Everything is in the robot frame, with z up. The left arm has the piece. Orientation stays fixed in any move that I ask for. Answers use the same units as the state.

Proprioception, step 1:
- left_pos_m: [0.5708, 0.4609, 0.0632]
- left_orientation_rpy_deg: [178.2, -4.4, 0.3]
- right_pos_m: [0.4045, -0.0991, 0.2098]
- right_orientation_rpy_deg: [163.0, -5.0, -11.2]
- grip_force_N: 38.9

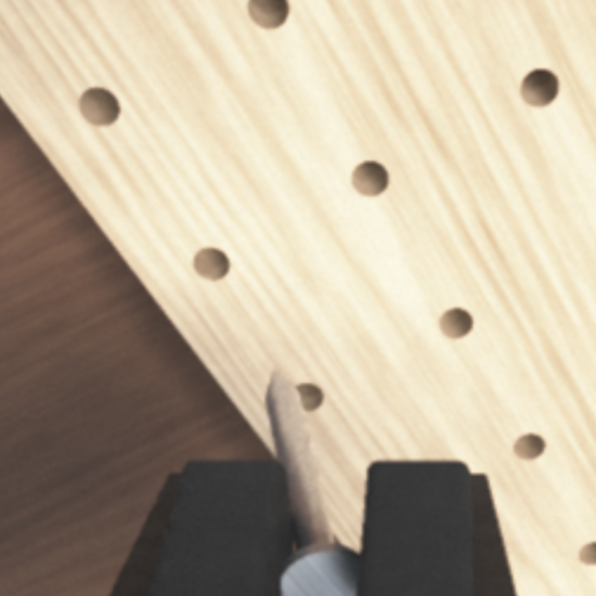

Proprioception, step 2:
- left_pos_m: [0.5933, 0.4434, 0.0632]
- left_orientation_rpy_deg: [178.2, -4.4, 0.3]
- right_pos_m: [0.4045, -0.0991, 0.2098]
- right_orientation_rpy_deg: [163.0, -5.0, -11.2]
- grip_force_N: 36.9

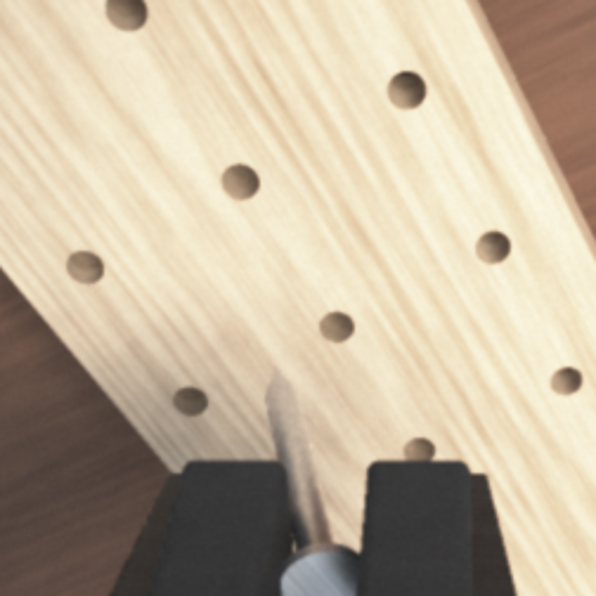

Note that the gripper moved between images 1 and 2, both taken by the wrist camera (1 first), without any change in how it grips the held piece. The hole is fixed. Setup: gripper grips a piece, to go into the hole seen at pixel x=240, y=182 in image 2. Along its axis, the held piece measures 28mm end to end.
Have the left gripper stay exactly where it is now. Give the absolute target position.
[0.5933, 0.4434, 0.0632]
